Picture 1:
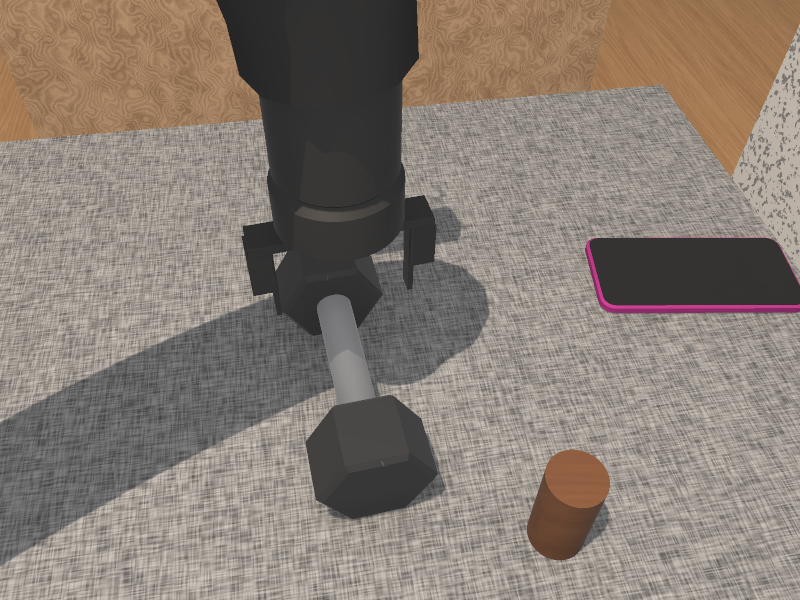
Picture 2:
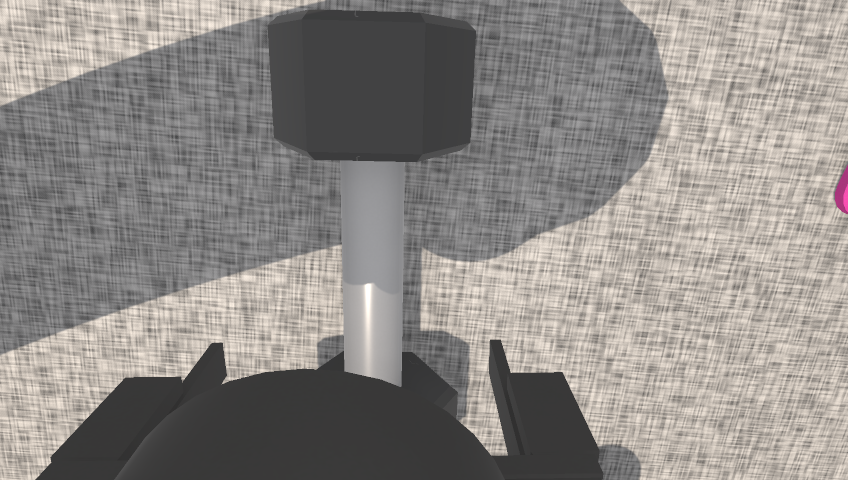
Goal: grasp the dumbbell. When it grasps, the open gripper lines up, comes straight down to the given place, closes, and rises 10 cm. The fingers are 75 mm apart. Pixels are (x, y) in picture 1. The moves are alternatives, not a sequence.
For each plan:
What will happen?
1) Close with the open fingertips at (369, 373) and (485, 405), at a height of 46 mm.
The fingers miss it, and close on air.
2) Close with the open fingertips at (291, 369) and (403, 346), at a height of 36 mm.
It slips out of the fingers as they lift.
